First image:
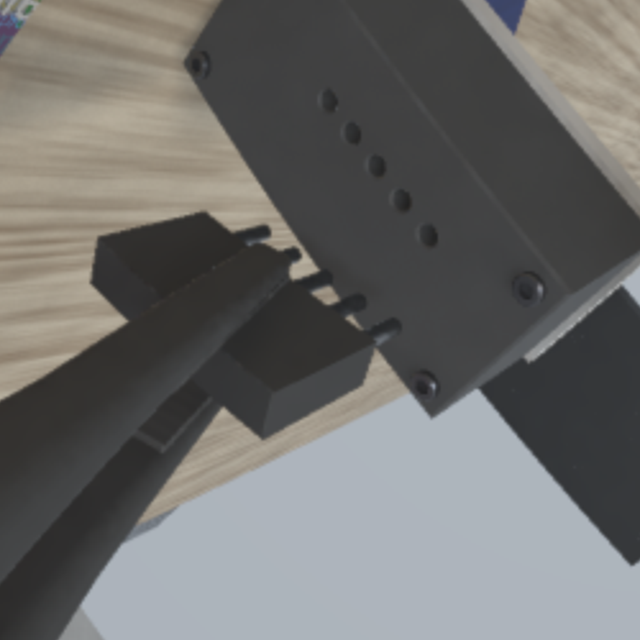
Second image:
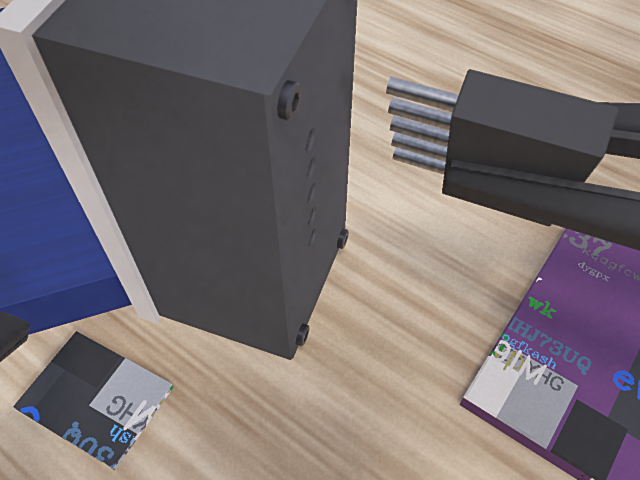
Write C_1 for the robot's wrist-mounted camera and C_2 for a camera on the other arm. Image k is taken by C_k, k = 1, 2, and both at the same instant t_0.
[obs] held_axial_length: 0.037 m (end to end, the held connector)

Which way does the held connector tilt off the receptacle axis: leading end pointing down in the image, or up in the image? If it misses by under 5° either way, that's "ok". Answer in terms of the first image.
ok

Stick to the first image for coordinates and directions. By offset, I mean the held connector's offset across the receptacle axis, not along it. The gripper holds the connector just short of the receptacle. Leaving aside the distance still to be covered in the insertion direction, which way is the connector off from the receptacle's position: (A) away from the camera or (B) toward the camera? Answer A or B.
A

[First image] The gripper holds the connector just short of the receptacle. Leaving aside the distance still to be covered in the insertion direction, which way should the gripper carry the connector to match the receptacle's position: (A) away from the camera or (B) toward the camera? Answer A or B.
B

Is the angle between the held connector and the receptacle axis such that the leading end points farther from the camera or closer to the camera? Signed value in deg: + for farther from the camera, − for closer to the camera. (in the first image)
2

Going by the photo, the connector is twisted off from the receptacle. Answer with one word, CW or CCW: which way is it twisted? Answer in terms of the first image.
CCW

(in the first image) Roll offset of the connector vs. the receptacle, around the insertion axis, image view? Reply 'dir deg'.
ccw 22
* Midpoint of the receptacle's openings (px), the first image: (375, 166)
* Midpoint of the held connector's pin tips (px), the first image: (326, 277)
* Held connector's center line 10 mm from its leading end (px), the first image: (290, 291)
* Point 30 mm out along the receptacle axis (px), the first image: (258, 197)
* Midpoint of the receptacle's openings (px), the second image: (311, 194)
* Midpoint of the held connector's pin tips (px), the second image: (392, 123)
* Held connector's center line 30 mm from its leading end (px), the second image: (540, 165)
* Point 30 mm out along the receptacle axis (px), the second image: (452, 234)
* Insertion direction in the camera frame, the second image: [-0.94, -0.28, 0.20]
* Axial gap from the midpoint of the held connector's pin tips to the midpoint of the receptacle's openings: 1.22 cm
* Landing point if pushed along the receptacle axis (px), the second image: (335, 108)
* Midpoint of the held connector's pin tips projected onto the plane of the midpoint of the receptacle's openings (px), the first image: (368, 260)

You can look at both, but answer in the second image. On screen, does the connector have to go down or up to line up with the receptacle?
Down

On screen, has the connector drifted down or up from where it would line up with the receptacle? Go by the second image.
Up
